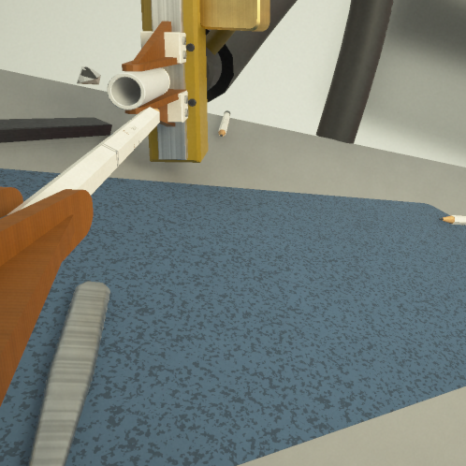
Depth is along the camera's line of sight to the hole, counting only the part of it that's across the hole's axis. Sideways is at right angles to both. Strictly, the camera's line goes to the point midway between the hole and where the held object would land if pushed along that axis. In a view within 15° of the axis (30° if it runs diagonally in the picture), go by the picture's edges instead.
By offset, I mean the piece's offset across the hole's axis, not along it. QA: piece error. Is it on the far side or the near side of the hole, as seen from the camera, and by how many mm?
Near side, 9 mm

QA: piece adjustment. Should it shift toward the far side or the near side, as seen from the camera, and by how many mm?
Far side, 9 mm

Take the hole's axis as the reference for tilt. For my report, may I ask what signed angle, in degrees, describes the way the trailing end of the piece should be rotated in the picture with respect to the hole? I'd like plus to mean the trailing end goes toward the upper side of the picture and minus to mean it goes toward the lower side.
+2°

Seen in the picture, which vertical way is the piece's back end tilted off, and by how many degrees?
Down, 2°

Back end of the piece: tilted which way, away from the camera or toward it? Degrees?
Toward the camera, 4°

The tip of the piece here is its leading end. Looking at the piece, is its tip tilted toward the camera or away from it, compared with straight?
away

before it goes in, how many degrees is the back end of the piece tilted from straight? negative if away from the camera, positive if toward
+4°

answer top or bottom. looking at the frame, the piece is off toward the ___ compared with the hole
bottom

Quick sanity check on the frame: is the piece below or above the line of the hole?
Below

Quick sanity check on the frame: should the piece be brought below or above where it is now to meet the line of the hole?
Above
